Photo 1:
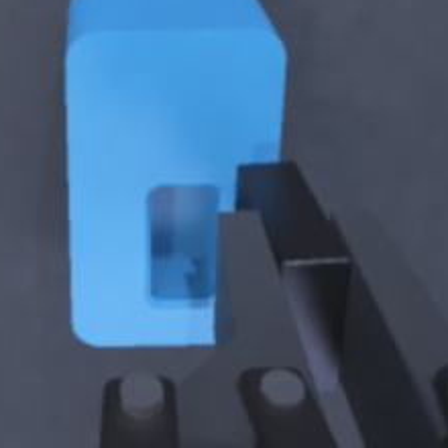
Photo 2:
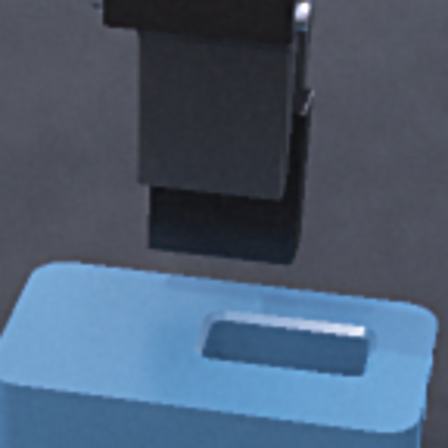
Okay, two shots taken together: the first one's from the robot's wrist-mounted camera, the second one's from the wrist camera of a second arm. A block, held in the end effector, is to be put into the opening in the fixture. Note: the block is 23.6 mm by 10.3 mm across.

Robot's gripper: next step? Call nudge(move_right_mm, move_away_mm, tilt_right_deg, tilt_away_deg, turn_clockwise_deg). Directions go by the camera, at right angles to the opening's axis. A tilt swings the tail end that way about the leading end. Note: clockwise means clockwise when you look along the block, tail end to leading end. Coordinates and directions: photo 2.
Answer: nudge(11.1, -13.5, 0, -4, 0)
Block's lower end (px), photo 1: (262, 221)
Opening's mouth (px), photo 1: (184, 248)
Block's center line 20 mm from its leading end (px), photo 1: (299, 304)
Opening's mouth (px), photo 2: (286, 342)
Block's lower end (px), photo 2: (224, 244)
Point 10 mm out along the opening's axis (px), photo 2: (291, 287)
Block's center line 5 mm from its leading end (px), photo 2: (226, 215)
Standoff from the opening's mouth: 9 mm
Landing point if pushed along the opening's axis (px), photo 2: (221, 295)
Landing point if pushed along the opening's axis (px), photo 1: (251, 189)
